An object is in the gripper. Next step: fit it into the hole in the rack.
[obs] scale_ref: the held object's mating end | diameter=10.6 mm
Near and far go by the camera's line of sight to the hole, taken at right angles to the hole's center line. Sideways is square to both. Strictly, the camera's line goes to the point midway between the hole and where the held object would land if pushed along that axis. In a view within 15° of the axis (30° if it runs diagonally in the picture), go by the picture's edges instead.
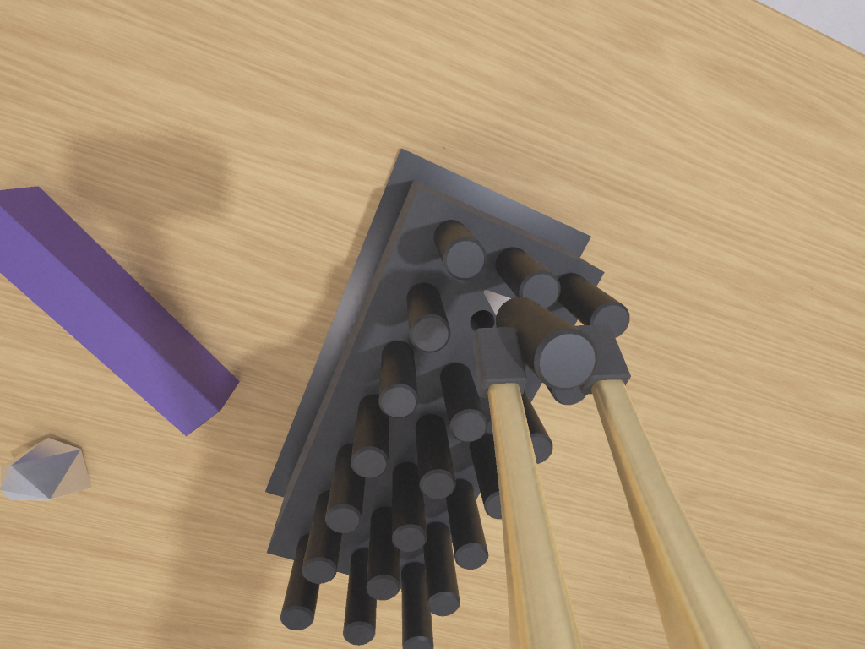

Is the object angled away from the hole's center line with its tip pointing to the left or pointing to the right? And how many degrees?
4 degrees left
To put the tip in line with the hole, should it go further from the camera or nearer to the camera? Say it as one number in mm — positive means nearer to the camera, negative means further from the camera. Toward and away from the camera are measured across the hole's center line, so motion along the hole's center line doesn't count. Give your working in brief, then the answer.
Tip at (486, 292), hole at (482, 321)
Gap along the axis ≈ 8.4 mm
Pushed straight in, it lands at (482, 286)
Its miss has a component of 30.5 px nearer to the camera
Scale that way ≈ 2.15 px/mm
Offset = 30.5 / 2.15 = 14.2 mm
Final answer: -14.2
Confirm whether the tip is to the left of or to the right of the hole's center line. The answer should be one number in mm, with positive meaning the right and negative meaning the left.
7.6
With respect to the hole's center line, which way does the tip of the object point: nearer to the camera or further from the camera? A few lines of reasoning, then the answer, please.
Tip at (486, 292)
50 mm back along its center line: (516, 318)
If it were straight, that would be at (514, 337)
The difference has a component of 15.7 px nearer to the camera
At about 2.92 px/mm, that's 15.7 / 2.92 = 5.4 mm
Its tail end leans asin(5.4 / 50) = 6° that way, so its tip points further from the camera
Final answer: further
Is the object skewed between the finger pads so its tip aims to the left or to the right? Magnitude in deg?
0 degrees
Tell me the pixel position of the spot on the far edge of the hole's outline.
(488, 331)
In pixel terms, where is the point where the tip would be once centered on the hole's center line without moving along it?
(485, 328)
